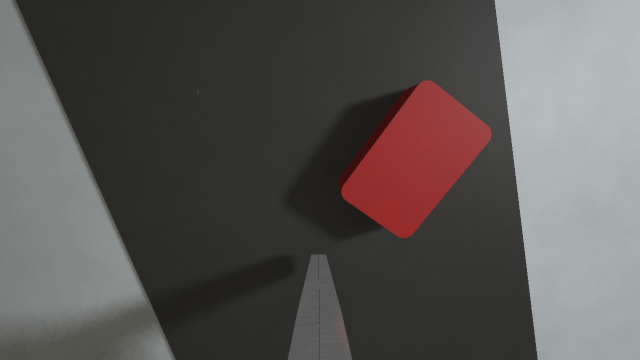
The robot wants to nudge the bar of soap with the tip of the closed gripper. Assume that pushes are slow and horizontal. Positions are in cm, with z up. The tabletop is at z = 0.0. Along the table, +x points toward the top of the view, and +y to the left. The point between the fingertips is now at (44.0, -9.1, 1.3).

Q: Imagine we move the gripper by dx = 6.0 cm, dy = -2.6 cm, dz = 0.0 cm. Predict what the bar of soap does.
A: It slides, and turns clockwise by about 20° (seen from above).
